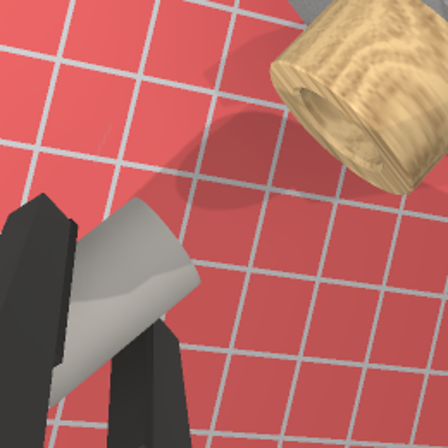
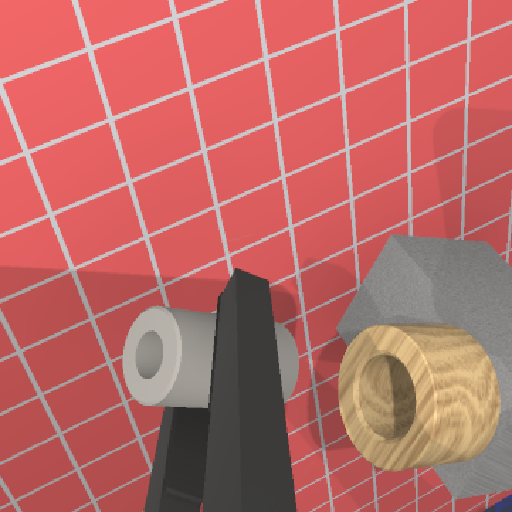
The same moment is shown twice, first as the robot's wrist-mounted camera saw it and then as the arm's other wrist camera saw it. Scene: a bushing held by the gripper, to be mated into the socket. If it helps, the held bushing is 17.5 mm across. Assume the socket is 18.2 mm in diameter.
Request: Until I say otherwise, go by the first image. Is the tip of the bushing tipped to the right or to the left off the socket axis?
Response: right
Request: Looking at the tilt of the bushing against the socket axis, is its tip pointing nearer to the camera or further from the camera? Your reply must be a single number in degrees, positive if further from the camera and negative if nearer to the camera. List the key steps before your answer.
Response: If it were straight, the bushing would be seen about 85° from end-on
It's seen about 80° from end-on
Its back end leans 85 - 80 = 5° nearer to the camera, so its tip points further from the camera
So: 5
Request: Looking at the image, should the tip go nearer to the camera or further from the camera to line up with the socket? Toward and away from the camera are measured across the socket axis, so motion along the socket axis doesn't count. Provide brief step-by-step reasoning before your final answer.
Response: The first image: tip at (166, 240), socket at (337, 129)
The second image: tip at (268, 365), socket at (383, 396)
Let g be the gap along the axis, d the offset away from the first image's camera, and s the offset to the right in the first image
s ≈ -7.8 mm
In the first image it looks 32.6 mm out along the axis: 0.96 g + 0.27 d + 0.01 s = 32.6
In the second image it looks 22.6 mm out along the axis: 0.71 g + 0.66 d + 0.24 s = 22.6
Solving: g = 33.9 mm, d = 0.7 mm
So: nearer
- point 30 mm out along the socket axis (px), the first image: (216, 258)
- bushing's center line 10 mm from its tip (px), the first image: (118, 279)
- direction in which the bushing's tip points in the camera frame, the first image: [0.78, -0.55, 0.30]
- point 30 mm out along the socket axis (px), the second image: (279, 404)
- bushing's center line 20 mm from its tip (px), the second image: (193, 358)
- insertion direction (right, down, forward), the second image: [0.81, 0.15, 0.57]
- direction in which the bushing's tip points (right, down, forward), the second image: [0.73, 0.27, 0.63]
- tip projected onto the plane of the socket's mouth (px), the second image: (385, 360)
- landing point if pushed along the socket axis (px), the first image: (302, 98)
